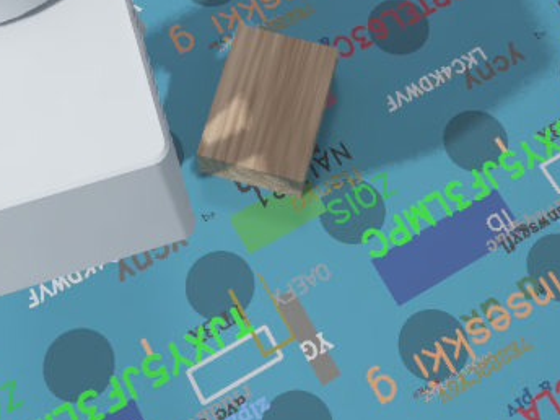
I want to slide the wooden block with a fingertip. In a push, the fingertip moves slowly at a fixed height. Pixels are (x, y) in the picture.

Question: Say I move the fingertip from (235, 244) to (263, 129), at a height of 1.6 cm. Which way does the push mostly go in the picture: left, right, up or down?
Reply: up

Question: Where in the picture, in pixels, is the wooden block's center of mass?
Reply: (269, 110)

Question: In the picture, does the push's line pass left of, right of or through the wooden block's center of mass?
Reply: Through it

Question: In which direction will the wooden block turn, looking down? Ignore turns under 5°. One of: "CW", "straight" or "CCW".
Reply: straight
